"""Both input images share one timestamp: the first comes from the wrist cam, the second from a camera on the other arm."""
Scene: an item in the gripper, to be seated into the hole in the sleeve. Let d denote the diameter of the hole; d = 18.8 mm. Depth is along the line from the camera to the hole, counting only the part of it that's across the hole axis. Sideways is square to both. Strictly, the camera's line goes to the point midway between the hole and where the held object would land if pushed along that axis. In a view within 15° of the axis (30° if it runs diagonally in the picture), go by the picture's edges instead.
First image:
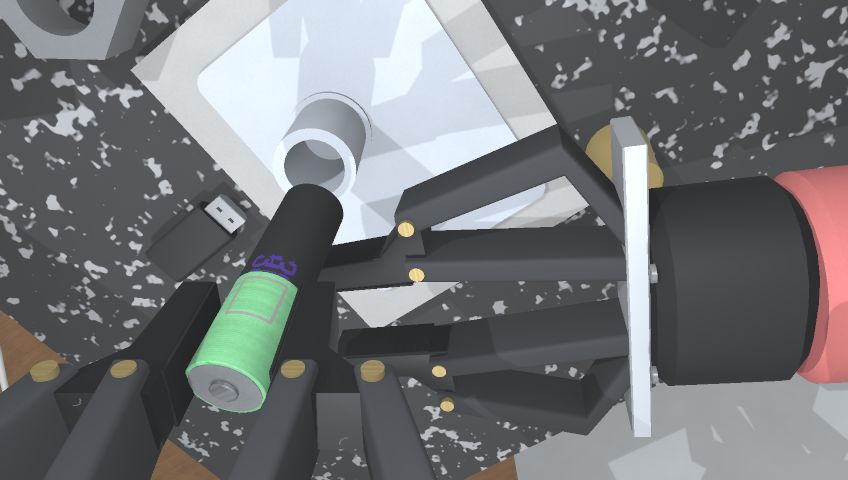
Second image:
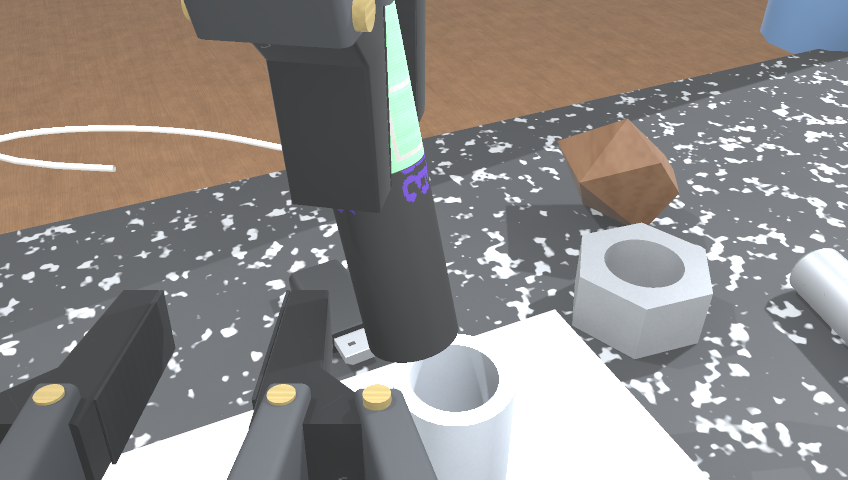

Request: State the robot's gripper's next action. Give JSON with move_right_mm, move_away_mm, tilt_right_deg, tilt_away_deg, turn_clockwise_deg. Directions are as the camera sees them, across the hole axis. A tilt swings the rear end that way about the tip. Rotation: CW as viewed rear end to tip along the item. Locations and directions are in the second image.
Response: {"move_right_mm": 8.3, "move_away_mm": -0.5, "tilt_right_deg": 10, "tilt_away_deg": -11, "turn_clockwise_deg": 0}
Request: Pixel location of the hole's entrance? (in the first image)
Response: (314, 168)
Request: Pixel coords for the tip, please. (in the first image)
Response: (314, 208)
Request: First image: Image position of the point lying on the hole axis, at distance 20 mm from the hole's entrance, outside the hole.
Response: (302, 195)
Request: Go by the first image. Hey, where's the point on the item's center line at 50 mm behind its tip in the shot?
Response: (251, 335)
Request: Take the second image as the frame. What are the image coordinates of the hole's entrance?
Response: (454, 376)
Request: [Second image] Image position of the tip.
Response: (413, 336)
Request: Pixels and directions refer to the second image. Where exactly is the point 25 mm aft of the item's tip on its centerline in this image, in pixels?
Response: (388, 224)
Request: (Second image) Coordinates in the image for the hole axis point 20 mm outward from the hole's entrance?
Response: (456, 304)
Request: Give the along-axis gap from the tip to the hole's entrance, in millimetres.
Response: 11 mm
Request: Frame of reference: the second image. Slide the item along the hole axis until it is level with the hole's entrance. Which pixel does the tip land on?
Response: (414, 374)
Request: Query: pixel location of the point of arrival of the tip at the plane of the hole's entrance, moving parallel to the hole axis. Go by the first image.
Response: (319, 193)
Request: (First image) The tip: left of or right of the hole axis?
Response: Right
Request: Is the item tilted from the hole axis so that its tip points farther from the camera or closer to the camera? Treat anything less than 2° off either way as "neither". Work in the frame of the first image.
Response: Closer
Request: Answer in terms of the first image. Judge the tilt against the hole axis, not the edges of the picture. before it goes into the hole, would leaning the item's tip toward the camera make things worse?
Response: yes
